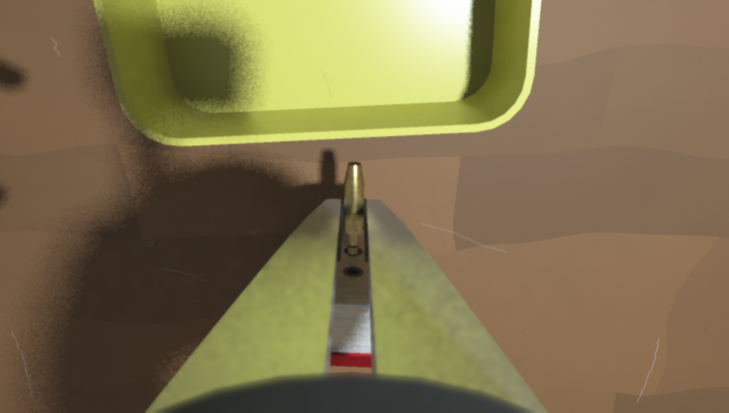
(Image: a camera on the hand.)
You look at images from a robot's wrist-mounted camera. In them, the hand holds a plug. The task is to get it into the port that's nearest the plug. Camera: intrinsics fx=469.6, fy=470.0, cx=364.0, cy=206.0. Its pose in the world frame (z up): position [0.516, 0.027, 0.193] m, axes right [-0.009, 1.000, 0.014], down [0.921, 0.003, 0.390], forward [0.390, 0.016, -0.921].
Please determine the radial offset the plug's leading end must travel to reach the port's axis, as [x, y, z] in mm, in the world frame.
[0.0, 0.4, -0.7]
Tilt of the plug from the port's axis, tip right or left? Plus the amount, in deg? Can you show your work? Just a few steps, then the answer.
Tip at [352, 264]
30 mm back along its center line: [354, 189]
If it were straight, that would be at [357, 189]
The difference has a component of 3.2 px left
At about 2.88 px/mm, that's 3.2 / 2.88 = 1.1 mm
Its tail end leans asin(1.1 / 30) = 2° that way, so its tip points right
Final answer: 2 deg right
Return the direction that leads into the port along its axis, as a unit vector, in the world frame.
[1.00, -0.05, 0.00]
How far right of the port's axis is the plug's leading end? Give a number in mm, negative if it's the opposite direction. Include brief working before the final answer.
Tip at [352, 264], port at [353, 271]
Gap along the axis ≈ 3.5 mm
Pushed straight in, it lands at [352, 272]
Its miss has a component of 1.0 px left
Scale that way ≈ 2.66 px/mm
Offset = 1.0 / 2.66 = 0.4 mm
Final answer: -0.4
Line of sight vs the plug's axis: 60 deg
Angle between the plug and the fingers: 90 deg
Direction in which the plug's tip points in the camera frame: [-0.03, 0.92, 0.38]
